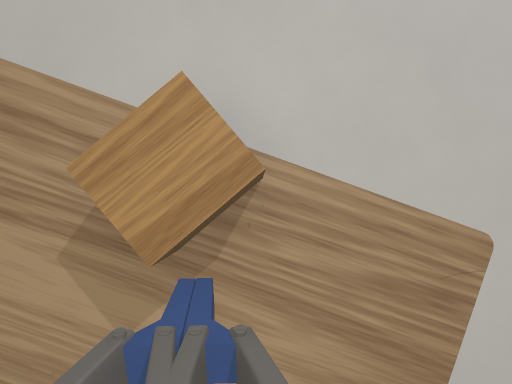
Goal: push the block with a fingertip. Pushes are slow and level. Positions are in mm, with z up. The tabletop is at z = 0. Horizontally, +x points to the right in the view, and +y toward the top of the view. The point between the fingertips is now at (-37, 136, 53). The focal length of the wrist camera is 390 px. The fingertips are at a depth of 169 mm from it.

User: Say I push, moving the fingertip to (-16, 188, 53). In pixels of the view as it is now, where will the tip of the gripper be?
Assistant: (245, 176)

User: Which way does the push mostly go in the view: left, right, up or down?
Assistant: up

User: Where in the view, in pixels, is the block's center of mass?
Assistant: (178, 174)

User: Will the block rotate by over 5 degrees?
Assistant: Yes.
